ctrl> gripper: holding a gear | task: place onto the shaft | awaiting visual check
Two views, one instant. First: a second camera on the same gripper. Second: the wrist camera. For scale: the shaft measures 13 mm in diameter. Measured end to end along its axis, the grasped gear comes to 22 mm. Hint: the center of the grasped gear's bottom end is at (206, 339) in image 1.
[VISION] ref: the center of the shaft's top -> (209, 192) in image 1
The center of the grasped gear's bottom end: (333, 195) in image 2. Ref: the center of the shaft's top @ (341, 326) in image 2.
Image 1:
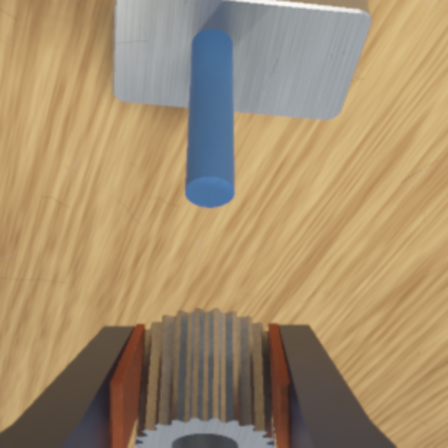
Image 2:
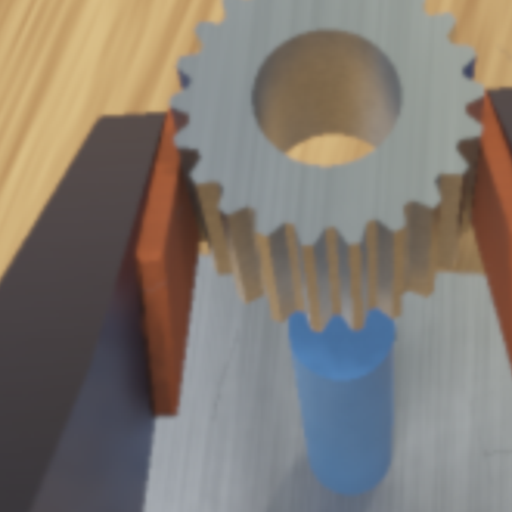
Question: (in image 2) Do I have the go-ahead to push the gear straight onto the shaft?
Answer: Yes. It's lined up and straight, so guide it straight on.

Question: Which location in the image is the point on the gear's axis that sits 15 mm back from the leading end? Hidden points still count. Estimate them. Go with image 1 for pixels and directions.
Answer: (205, 408)

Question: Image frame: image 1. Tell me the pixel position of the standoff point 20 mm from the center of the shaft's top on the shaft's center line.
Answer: (208, 259)

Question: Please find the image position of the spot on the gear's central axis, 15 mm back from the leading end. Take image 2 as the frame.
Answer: (329, 131)

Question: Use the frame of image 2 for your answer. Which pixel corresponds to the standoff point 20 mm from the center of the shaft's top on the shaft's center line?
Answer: (337, 268)

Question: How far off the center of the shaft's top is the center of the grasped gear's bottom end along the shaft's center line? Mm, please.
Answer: 40.4 mm

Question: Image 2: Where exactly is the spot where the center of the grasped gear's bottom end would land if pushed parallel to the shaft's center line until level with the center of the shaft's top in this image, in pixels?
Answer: (342, 326)

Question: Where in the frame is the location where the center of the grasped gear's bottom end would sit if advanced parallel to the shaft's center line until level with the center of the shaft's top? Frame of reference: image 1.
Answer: (209, 192)
